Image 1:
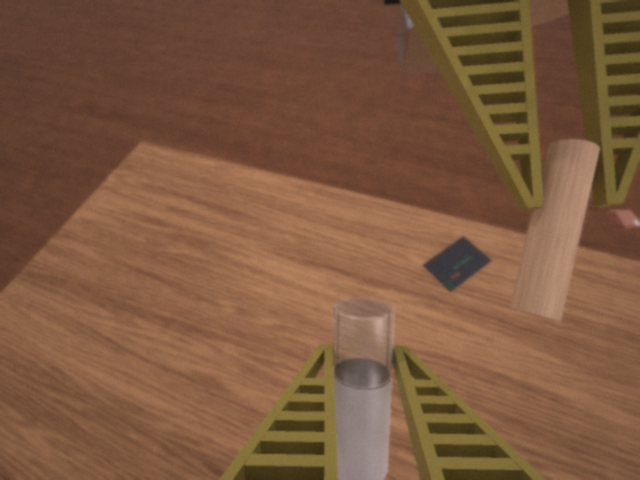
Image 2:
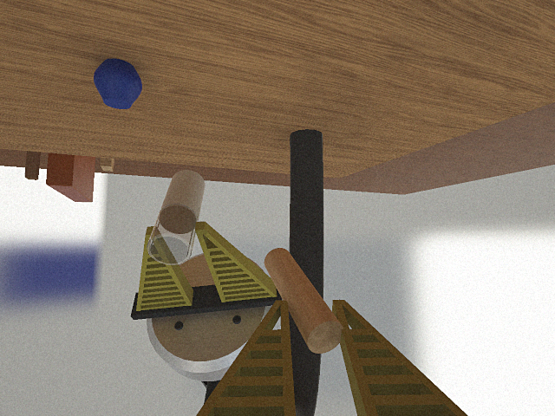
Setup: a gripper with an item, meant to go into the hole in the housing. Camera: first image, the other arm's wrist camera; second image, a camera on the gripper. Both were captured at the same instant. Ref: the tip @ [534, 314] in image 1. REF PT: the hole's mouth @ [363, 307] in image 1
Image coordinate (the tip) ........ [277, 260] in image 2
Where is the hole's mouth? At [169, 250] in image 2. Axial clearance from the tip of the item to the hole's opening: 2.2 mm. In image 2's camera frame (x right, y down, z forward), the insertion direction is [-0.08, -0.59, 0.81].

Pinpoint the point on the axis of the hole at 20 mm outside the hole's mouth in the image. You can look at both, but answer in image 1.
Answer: [366, 239]
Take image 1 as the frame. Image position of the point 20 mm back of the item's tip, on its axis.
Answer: [551, 241]
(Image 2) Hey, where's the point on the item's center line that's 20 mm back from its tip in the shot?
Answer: [294, 287]
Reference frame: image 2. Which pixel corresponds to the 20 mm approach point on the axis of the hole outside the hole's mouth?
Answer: [158, 289]
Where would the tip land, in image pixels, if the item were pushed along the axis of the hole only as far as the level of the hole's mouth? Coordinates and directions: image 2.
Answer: [277, 256]
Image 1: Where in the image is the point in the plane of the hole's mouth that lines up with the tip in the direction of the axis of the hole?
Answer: [533, 322]
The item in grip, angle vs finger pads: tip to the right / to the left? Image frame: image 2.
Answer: left
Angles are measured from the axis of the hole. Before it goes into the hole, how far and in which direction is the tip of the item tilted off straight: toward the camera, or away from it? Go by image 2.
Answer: 16° away from the camera
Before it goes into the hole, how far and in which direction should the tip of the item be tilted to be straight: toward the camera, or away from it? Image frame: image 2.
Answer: 16° toward the camera
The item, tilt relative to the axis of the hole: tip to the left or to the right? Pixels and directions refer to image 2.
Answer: left
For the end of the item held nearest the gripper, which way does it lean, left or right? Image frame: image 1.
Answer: right
